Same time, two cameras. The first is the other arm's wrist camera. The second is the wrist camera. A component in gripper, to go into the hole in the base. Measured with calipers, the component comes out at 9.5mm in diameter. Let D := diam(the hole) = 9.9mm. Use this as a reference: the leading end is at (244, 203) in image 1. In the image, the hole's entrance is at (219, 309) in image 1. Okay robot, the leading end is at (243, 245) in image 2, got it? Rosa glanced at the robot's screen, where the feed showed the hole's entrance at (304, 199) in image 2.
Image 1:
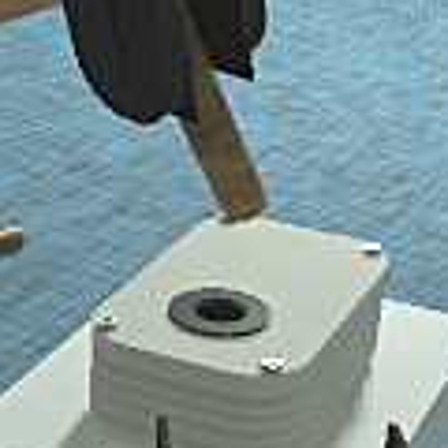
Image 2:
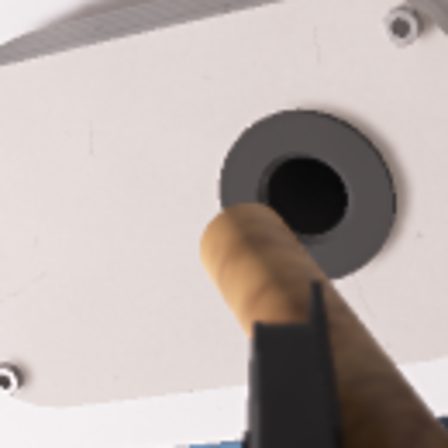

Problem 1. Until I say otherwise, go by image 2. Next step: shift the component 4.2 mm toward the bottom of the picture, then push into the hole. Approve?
Not yet. Tilt the component's rear end 34° to the left, pivoting on its leading end. Then make that move, and slide it straight in.
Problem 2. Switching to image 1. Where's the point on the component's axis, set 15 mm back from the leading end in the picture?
(221, 152)
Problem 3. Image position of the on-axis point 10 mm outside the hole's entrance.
(223, 265)
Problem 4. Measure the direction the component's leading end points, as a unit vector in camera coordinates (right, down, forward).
[0.36, 0.53, 0.76]
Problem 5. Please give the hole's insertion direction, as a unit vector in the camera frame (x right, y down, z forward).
[-0.04, 0.87, 0.50]
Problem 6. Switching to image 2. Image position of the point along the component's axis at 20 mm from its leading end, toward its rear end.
(304, 330)
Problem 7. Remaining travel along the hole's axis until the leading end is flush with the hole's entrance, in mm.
24.7 mm
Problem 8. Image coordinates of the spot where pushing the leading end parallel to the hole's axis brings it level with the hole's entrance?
(308, 165)
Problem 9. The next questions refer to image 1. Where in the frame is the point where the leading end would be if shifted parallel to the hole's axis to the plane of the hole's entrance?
(234, 317)
